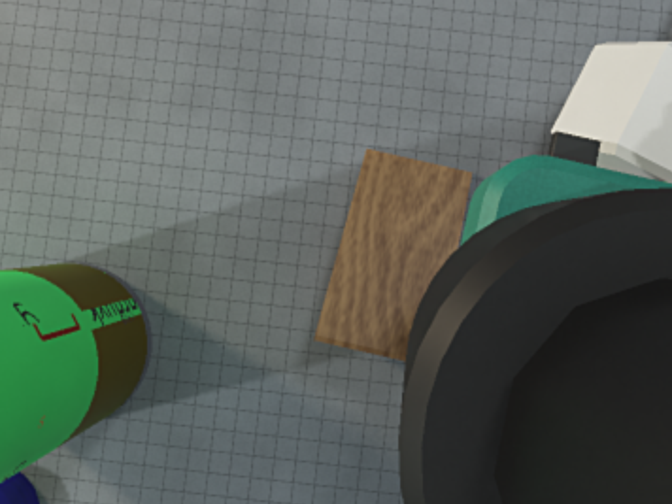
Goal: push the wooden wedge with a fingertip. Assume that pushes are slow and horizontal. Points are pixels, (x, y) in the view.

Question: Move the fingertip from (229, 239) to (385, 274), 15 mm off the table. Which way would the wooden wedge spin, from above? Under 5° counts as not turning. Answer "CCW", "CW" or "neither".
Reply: neither
